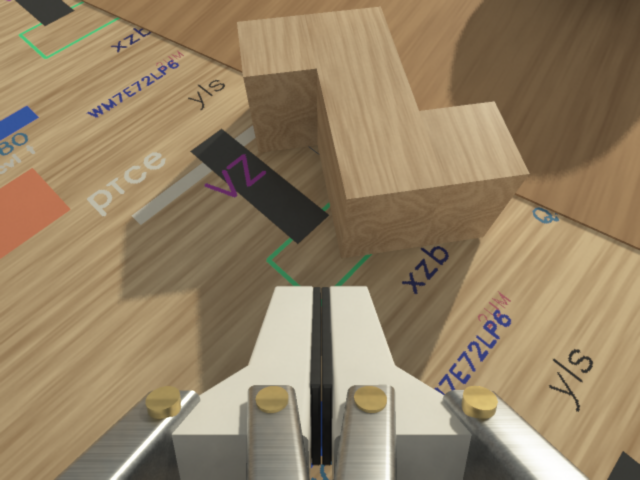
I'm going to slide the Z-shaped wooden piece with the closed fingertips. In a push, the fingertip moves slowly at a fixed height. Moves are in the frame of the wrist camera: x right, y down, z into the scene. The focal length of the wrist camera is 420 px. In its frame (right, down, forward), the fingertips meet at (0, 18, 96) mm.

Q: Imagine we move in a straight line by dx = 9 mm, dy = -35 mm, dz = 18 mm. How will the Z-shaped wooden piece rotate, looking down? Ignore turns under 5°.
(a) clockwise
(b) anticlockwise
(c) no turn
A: c

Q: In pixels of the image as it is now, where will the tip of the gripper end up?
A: (352, 177)

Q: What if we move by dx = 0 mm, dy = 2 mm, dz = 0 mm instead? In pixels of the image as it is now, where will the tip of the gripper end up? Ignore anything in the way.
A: (321, 328)

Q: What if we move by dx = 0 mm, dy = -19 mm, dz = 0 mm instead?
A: (321, 238)

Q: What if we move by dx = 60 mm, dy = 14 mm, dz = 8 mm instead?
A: (561, 369)

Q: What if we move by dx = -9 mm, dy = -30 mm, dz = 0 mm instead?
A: (282, 188)
